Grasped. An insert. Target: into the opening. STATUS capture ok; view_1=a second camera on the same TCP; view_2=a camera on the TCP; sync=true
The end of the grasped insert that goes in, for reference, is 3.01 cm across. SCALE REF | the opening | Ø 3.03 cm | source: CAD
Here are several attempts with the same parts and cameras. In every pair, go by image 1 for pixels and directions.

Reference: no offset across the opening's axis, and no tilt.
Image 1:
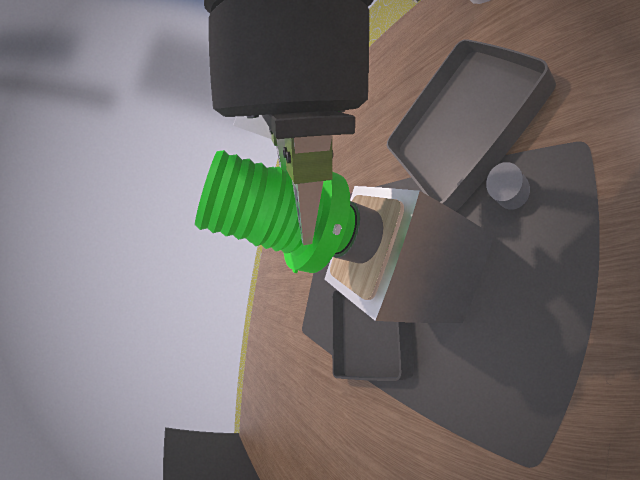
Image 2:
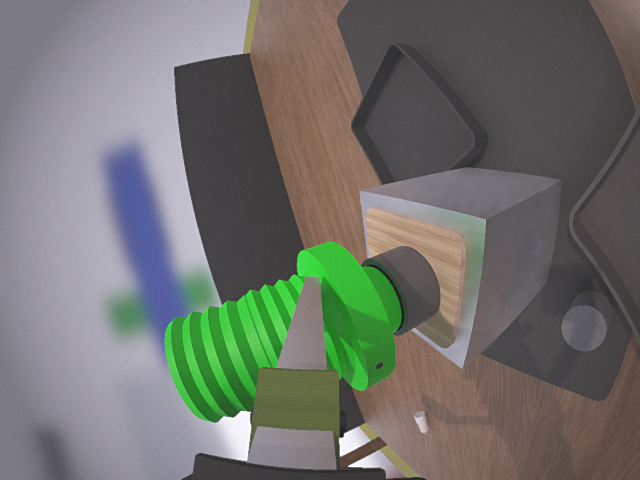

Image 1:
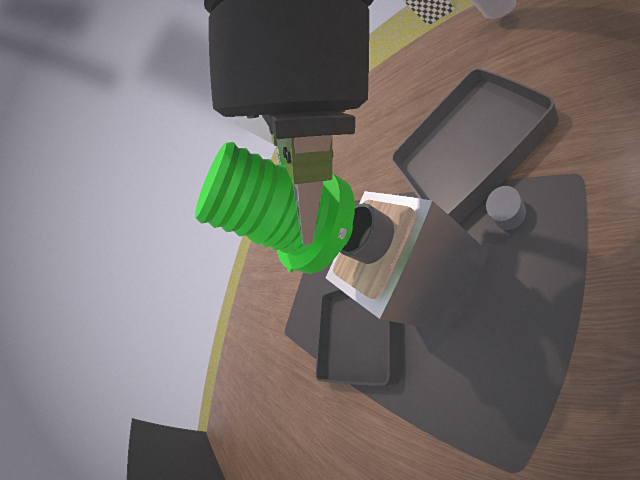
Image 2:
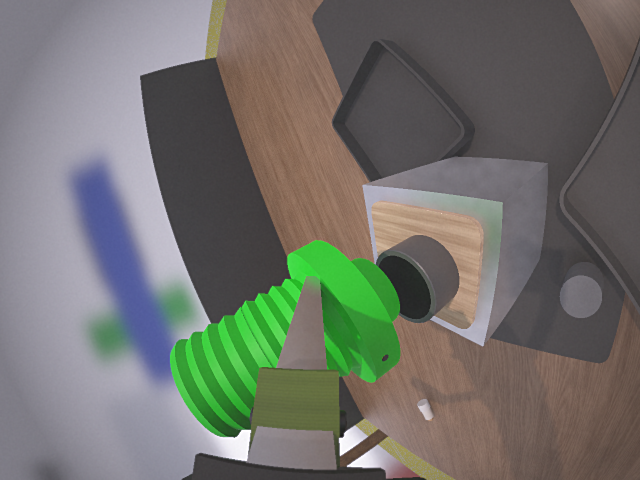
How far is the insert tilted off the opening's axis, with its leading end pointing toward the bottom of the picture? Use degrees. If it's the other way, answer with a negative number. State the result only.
-2.3

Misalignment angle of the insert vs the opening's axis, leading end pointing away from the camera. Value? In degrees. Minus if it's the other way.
5.6

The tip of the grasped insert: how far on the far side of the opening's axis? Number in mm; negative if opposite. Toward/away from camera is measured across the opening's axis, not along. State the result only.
2

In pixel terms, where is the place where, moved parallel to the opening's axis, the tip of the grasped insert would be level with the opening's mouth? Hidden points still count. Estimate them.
[347, 236]

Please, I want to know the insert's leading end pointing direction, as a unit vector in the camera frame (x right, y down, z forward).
[0.75, 0.29, 0.60]

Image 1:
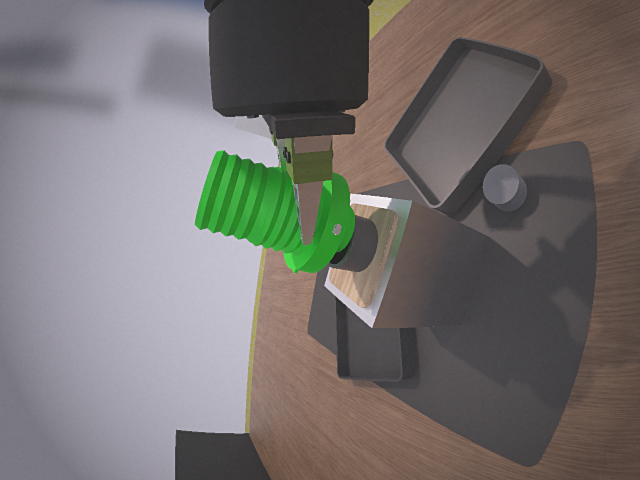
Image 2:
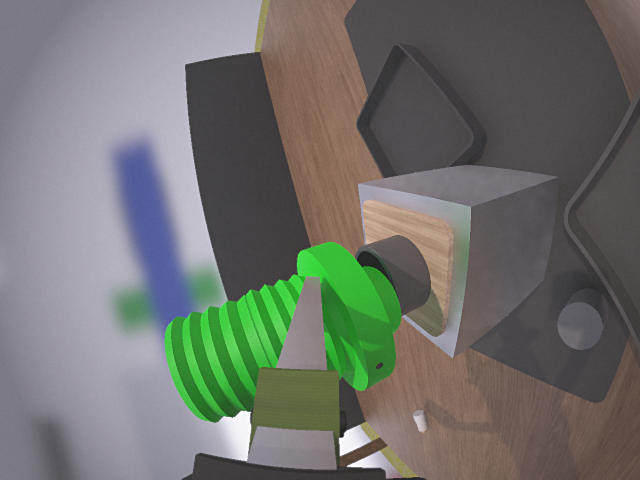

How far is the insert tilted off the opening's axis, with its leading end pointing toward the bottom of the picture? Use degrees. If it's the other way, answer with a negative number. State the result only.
2.2

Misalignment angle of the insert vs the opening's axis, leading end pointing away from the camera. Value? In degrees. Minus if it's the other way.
0.9

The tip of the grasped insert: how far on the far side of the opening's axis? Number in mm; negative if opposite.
-4

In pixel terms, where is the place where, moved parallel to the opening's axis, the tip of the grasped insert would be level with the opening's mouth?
[342, 229]

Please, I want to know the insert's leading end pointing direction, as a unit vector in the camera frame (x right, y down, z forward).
[0.85, 0.24, 0.47]

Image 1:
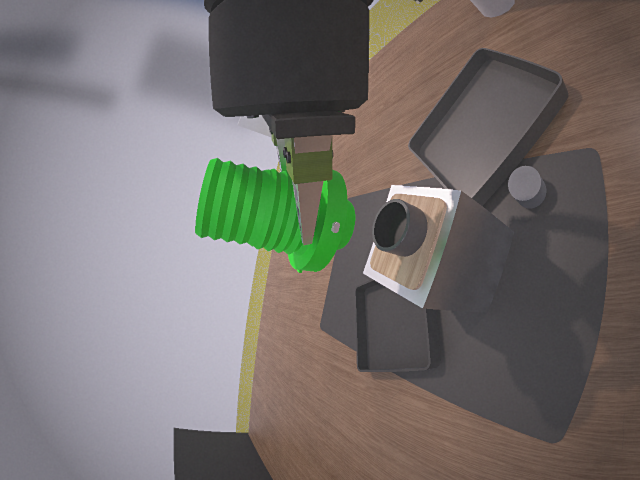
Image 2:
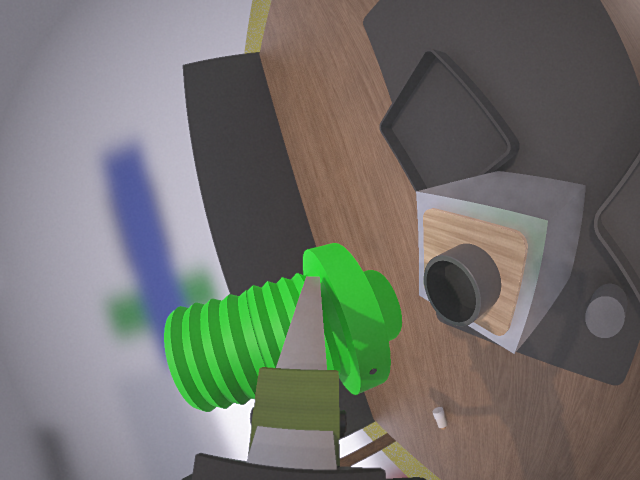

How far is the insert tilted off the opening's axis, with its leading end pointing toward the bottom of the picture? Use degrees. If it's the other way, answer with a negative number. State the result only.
-5.0

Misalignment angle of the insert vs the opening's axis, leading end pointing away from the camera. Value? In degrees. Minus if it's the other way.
-1.7

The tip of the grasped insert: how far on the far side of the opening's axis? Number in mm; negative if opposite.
4

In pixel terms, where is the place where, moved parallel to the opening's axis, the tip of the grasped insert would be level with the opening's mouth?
[380, 237]

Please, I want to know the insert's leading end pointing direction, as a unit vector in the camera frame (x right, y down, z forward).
[0.89, 0.16, 0.43]

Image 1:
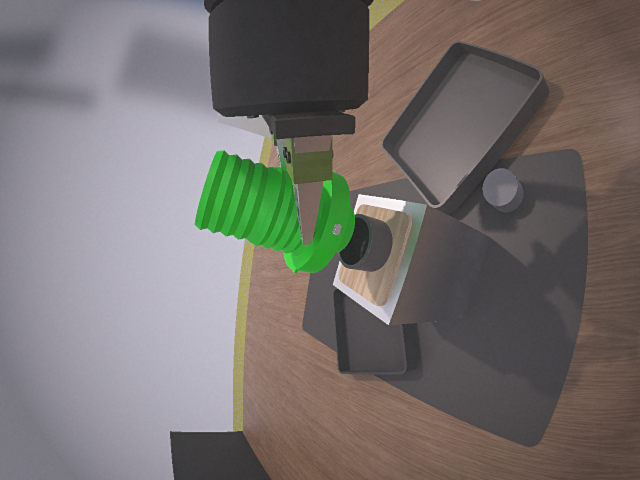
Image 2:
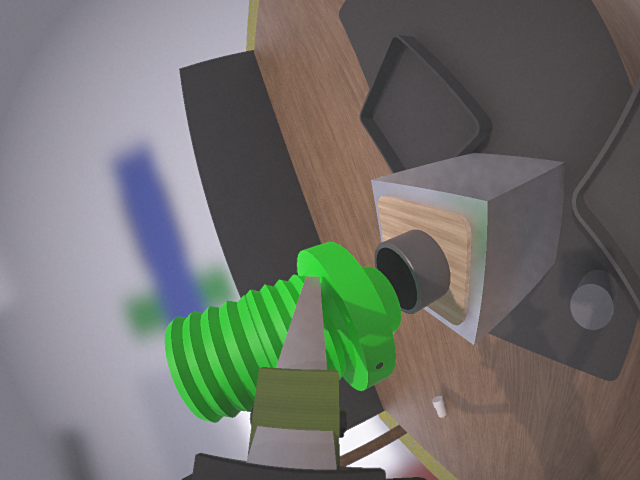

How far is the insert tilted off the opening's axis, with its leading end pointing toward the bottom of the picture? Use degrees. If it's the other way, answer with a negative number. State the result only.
2.8

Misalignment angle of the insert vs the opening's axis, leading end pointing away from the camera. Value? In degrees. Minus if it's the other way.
-3.6

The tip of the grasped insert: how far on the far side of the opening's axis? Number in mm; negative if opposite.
-2

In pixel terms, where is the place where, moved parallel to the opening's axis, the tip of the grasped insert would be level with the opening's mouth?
[356, 232]

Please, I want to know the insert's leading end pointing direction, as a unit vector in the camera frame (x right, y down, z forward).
[0.85, 0.24, 0.47]

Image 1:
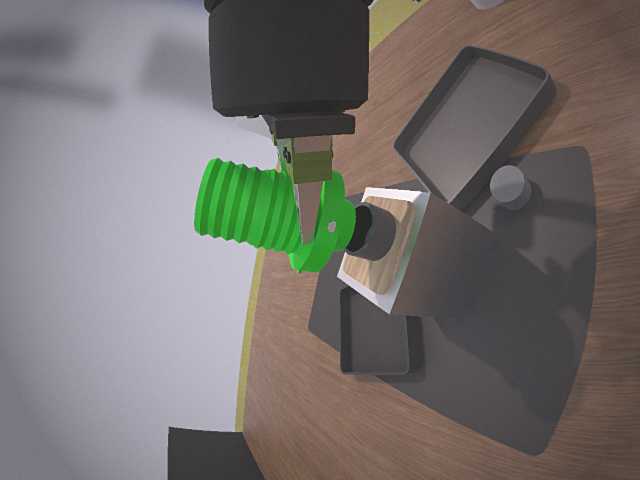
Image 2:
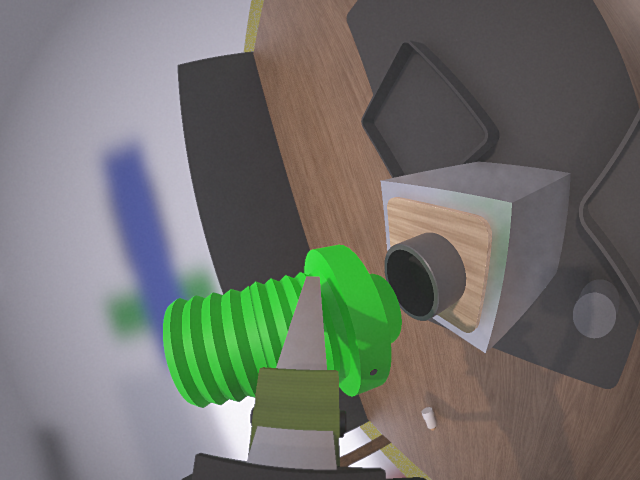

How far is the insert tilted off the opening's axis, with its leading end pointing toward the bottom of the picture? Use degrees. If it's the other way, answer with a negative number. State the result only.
-4.4

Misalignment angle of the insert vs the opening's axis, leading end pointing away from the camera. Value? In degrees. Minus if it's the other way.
-6.3

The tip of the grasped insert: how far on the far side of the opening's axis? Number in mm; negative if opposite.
-7

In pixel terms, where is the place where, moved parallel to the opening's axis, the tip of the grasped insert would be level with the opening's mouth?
[361, 231]

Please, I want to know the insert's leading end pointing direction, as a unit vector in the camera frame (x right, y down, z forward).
[0.91, 0.19, 0.37]
